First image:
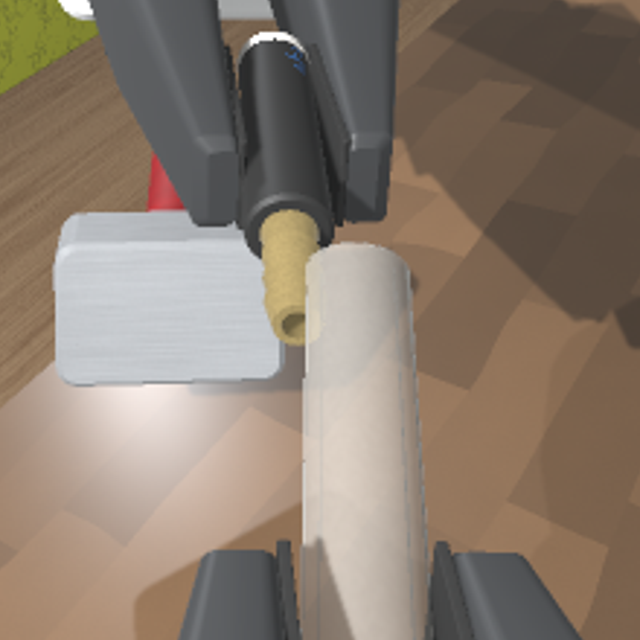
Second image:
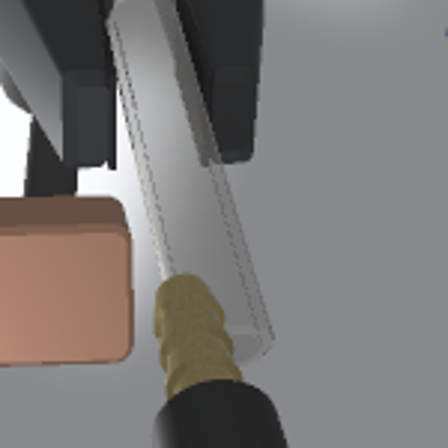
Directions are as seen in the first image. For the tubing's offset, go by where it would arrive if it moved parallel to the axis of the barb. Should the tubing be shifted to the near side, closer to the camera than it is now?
No
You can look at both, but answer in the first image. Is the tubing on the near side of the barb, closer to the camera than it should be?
Yes
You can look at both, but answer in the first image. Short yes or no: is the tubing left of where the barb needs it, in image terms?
No
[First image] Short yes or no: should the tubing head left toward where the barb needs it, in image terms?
Yes
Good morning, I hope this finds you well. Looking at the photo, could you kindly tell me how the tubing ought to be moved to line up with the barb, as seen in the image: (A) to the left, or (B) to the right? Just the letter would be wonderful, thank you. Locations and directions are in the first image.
A
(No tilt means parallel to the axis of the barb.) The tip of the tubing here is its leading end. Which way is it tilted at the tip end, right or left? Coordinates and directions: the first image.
right
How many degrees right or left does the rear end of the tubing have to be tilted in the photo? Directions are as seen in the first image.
7° right.
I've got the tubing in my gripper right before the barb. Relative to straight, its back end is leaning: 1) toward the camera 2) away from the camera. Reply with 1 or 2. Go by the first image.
2
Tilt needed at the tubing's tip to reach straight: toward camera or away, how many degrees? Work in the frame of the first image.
Away, 19°
